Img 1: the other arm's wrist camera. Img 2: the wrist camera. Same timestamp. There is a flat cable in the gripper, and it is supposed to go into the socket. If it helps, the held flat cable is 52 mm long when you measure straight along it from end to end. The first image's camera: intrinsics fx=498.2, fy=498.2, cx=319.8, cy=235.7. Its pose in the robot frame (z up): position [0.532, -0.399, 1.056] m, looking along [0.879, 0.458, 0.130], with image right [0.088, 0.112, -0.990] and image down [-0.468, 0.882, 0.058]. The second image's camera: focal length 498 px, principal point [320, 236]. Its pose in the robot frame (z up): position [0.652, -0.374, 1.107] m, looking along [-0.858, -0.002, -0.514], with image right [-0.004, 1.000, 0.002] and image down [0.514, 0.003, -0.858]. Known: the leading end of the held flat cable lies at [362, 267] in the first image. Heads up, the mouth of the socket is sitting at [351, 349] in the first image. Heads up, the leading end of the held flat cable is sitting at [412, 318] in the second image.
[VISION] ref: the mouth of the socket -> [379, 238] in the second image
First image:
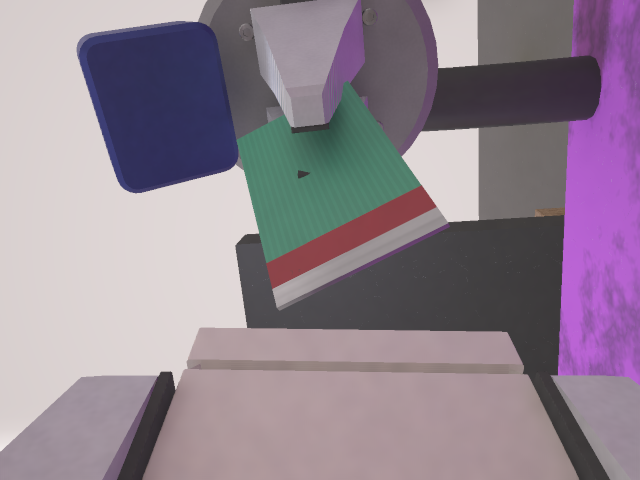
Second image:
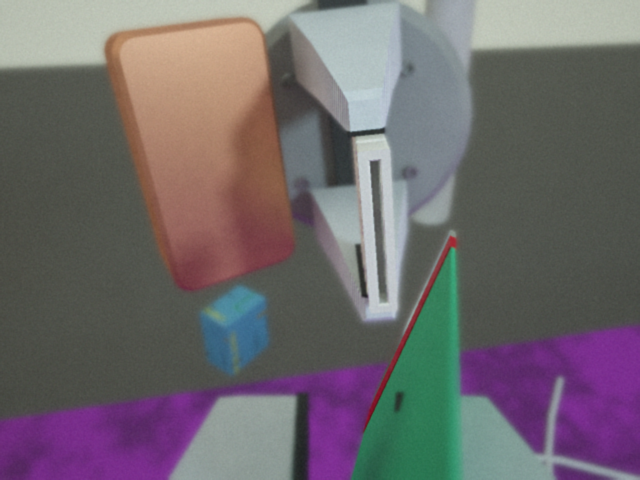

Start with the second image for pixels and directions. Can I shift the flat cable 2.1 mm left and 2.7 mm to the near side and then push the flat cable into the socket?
Not yet. Swing the flat cable's tail end 10.0° right and 17.4° to the far side, pivoting on its leading end. Turn it 25.0° counterclockwise, as seen from its tail end. Then make that move, and slide it straight in.

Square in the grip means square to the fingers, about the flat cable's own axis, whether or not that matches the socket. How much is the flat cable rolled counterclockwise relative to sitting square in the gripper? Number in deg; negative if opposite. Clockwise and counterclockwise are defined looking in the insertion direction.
-20.5
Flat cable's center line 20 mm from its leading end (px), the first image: [328, 192]
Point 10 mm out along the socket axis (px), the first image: [349, 297]
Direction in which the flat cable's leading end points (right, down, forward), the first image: [0.24, 0.63, -0.74]
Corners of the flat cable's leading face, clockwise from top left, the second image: [449, 231], [454, 233], [379, 395], [374, 393]
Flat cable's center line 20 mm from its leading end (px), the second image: [398, 387]
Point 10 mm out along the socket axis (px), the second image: [385, 266]
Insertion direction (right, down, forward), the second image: [0.00, -0.46, 0.89]
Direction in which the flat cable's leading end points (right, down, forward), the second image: [0.25, -0.22, 0.94]
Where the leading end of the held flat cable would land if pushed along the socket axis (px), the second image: [393, 248]
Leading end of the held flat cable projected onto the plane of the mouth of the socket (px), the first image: [372, 367]

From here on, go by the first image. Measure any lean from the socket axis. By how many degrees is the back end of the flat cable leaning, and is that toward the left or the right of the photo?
13.9°, toward the left.
